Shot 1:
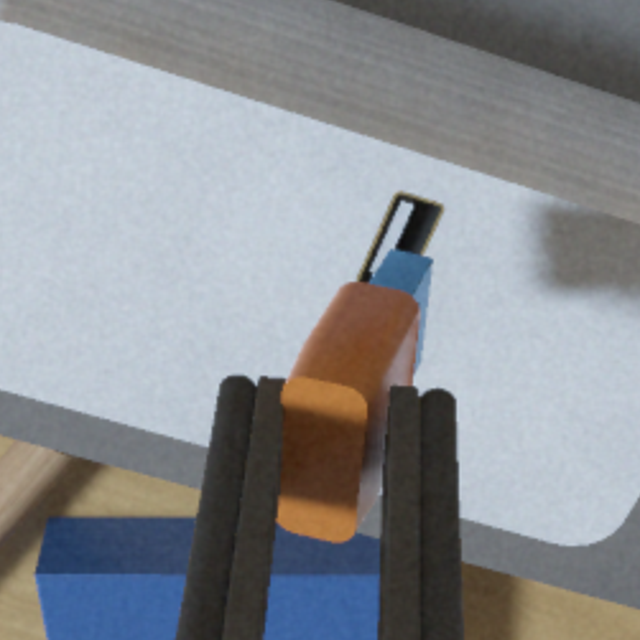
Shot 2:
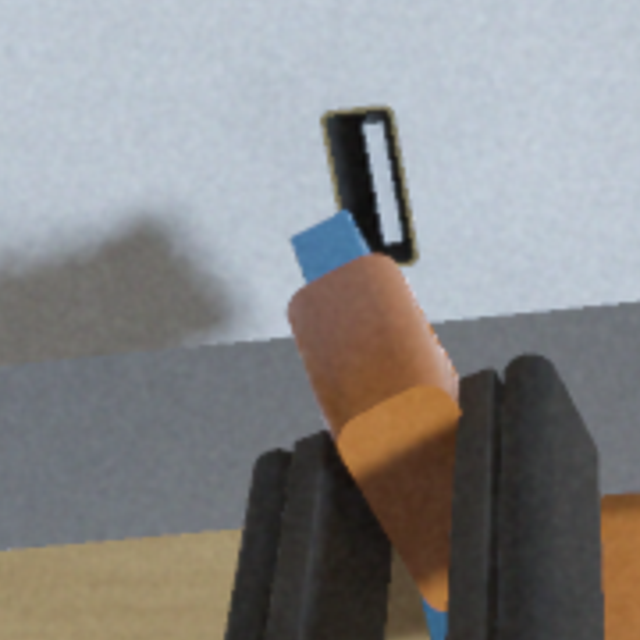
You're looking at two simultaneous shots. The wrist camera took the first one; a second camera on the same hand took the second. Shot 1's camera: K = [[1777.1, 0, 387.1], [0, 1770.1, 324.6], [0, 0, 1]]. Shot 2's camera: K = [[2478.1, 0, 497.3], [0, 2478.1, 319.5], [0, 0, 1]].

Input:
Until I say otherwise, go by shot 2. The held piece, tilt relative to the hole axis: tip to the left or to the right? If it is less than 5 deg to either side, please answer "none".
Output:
left
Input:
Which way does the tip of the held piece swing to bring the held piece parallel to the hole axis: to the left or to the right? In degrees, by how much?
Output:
right, 17 deg
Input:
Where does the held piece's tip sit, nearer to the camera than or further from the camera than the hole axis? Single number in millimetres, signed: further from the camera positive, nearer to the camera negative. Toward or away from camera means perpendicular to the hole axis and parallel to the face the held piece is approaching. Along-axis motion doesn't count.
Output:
+2
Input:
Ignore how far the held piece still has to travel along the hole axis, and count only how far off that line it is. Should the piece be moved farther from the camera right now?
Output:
No
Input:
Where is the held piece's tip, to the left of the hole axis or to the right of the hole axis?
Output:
right
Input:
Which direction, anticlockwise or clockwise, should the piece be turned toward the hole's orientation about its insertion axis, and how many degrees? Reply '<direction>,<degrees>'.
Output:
clockwise,16
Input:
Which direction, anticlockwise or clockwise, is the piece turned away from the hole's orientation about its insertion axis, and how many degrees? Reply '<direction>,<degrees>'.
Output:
anticlockwise,16
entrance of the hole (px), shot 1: (399, 245)
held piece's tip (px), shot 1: (405, 306)
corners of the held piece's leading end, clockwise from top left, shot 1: (389, 247), (434, 256), (421, 363), (377, 354)
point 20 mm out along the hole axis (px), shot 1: (397, 366)
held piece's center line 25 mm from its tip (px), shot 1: (333, 436)
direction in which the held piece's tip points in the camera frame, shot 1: [0.26, -0.46, 0.85]
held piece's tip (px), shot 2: (354, 289)
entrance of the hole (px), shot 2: (370, 189)
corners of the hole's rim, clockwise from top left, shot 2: (323, 115), (389, 108), (415, 261), (352, 267)
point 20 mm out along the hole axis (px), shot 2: (336, 304)
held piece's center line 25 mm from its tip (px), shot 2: (424, 467)
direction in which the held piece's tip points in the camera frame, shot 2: [-0.22, -0.45, 0.87]
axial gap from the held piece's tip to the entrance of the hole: 13 mm
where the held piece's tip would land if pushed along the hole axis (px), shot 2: (374, 215)
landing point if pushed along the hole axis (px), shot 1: (406, 230)
